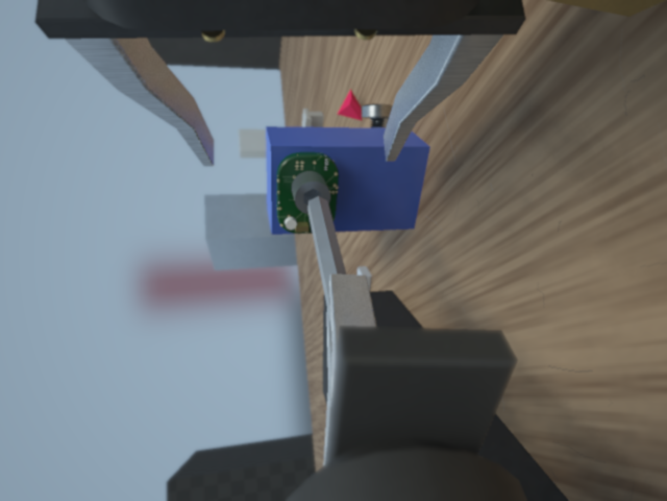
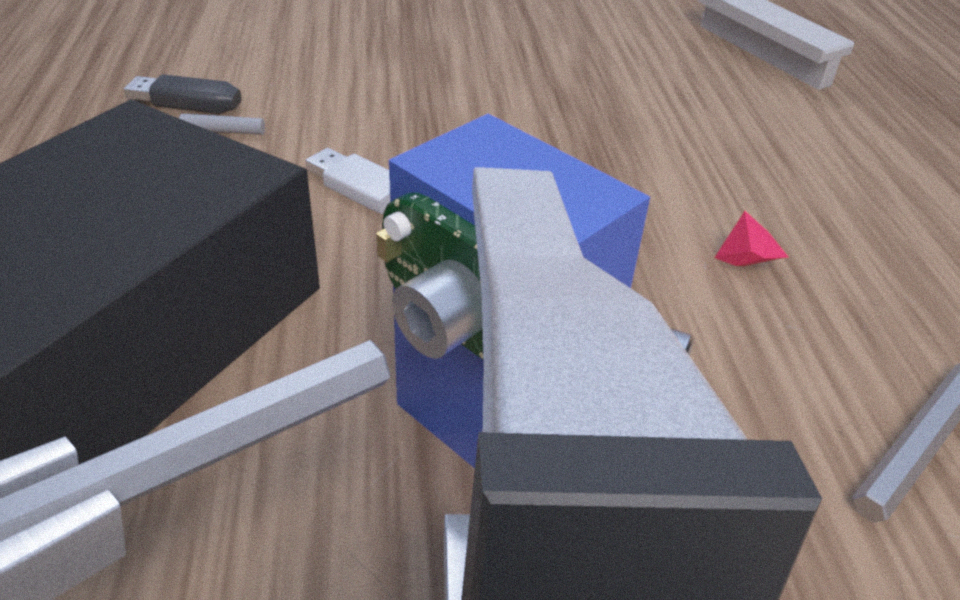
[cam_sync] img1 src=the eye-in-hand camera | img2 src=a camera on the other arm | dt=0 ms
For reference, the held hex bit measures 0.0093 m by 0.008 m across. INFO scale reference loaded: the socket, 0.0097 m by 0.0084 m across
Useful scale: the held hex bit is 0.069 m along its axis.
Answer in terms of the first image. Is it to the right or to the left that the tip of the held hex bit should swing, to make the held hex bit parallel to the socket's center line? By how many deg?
left, 5°
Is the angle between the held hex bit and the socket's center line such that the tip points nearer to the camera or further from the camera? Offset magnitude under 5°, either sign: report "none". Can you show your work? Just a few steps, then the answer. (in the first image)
Tip at [317, 204]
30 mm back along its center line: [328, 250]
If it were straight, that would be at [331, 240]
The difference has a component of 9.1 px further from the camera
At about 2.23 px/mm, that's 9.1 / 2.23 = 4.1 mm
Its back end leans asin(4.1 / 30) = 8° that way, so its tip points nearer to the camera
Answer: nearer
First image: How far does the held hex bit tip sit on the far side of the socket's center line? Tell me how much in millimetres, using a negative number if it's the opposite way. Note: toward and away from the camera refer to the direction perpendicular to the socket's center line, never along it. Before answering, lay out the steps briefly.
The first image: tip at [317, 204], socket at [312, 198]
The second image: tip at [379, 361], socket at [419, 322]
Let g be the gap along the axis, d the offset away from the first image's camera, and s the offset to the right in the first image
s ≈ 0.9 mm
In the first image it looks 3.3 mm out along the axis: 0.45 g + 0.89 d = 3.3
In the second image it looks 10.3 mm out along the axis: 0.87 g + 0.43 d + 0.25 s = 10.3
Solving: g = 13.0 mm, d = -2.9 mm
Answer: -2.9
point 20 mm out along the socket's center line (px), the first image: [320, 218]
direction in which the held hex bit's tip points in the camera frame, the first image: [-0.17, -0.66, 0.73]
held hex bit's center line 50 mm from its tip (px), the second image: [110, 481]
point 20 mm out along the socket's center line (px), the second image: [340, 372]
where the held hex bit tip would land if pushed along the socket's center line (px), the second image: [429, 329]
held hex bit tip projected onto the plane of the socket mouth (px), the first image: [312, 191]
